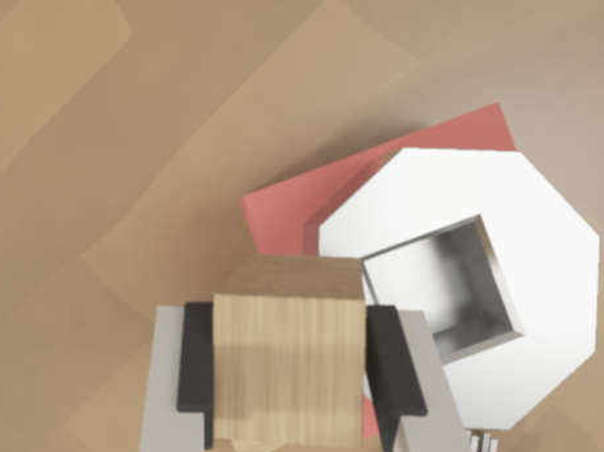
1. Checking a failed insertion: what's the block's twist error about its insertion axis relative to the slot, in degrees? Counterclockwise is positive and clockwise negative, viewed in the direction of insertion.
-21°
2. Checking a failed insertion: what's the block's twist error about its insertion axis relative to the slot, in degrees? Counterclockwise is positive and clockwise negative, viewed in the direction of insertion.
-21°
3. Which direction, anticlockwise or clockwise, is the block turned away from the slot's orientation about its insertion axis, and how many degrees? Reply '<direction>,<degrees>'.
clockwise,21
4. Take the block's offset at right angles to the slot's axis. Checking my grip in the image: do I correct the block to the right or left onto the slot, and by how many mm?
Right, 39.3 mm
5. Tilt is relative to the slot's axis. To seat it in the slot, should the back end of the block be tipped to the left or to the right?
right
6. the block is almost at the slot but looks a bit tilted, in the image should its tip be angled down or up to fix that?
its tip should be angled down.
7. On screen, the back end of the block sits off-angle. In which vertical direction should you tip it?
Up
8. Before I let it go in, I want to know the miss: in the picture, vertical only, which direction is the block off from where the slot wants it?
Down
